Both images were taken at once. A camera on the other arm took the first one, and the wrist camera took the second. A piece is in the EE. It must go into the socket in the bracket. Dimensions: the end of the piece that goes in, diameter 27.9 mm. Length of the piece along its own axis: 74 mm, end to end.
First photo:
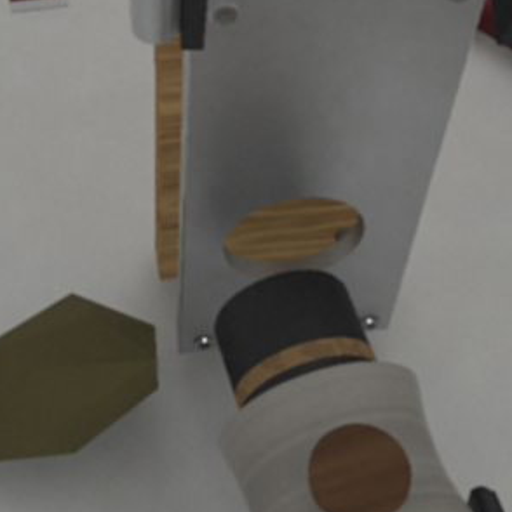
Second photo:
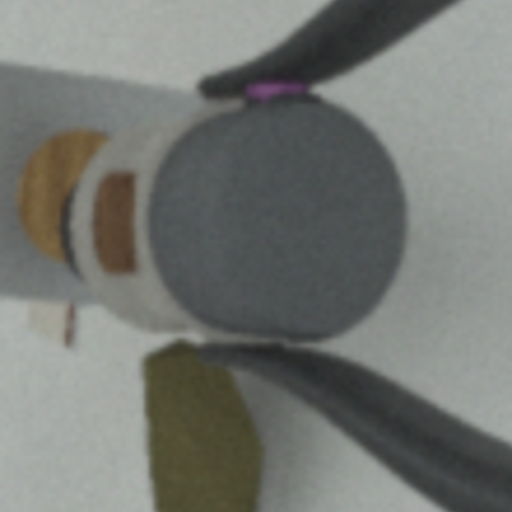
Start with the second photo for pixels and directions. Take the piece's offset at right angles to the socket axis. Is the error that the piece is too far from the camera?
Yes

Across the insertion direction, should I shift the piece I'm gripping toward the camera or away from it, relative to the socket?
I should shift it toward the camera.

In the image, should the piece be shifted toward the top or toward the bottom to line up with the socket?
Toward the top

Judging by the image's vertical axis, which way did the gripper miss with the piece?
Down

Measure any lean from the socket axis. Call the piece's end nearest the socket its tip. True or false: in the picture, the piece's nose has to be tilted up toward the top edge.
True

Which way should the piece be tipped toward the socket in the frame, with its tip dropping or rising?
rising
